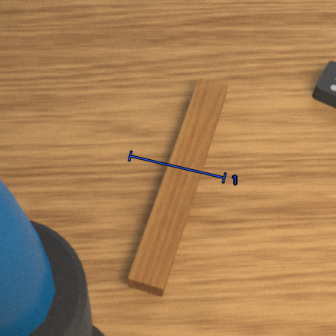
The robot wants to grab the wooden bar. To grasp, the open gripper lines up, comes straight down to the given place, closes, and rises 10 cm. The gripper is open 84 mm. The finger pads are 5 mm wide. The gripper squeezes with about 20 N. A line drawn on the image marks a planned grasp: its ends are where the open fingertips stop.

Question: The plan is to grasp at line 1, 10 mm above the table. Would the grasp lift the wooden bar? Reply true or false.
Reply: true
